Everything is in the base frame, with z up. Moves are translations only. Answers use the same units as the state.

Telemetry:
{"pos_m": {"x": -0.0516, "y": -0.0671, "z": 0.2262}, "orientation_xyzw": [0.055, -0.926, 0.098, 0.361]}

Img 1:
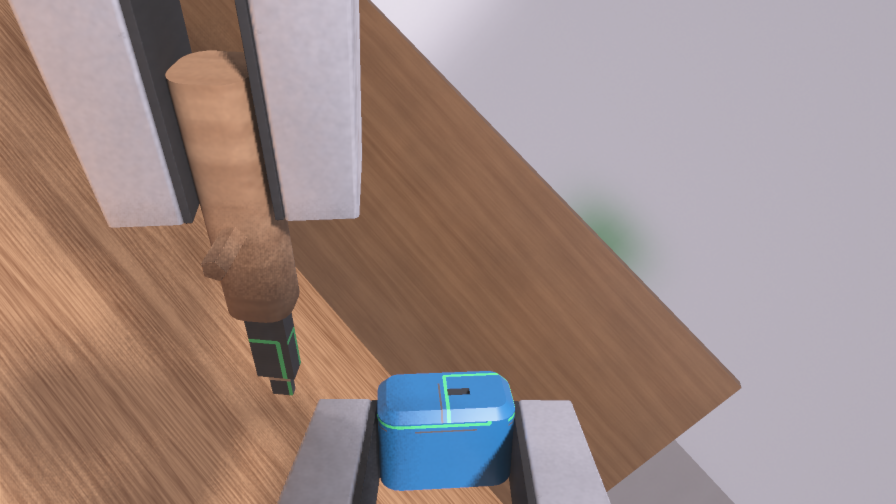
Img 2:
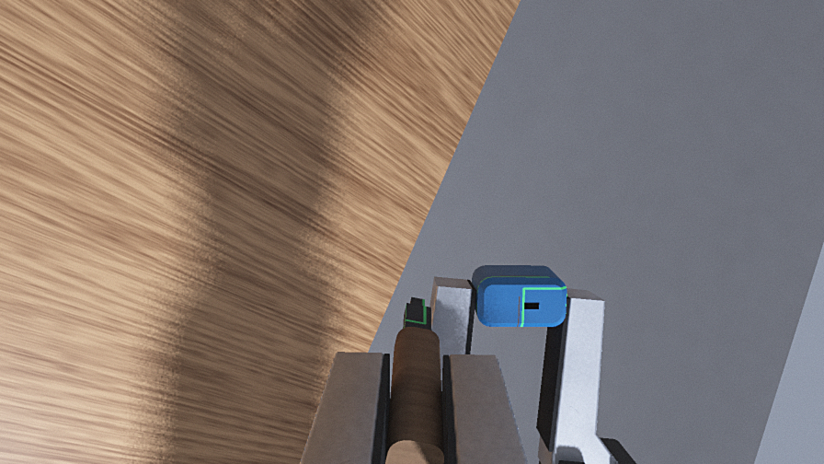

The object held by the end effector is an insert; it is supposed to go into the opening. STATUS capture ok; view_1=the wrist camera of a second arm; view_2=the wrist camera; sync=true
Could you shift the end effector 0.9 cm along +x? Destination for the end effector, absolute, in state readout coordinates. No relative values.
{"x": -0.0426, "y": -0.0671, "z": 0.2262}
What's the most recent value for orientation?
[0.055, -0.926, 0.098, 0.361]
